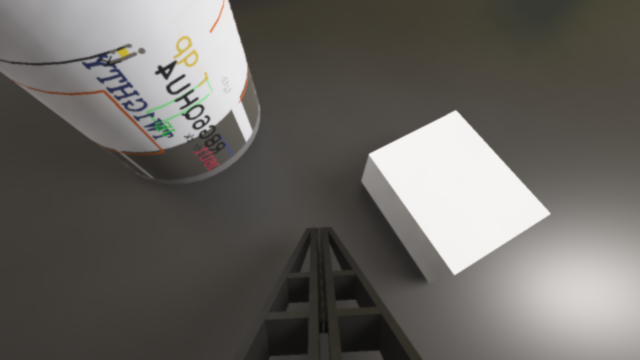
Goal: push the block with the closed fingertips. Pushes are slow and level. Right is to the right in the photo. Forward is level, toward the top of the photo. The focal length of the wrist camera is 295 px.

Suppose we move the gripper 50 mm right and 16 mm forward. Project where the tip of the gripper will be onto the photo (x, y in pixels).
[443, 193]

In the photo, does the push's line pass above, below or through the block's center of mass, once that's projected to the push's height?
Through it

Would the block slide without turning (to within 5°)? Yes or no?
Yes

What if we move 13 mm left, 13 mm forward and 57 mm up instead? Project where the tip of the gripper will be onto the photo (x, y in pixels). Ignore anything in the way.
[259, 110]

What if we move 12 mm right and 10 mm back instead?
[350, 258]
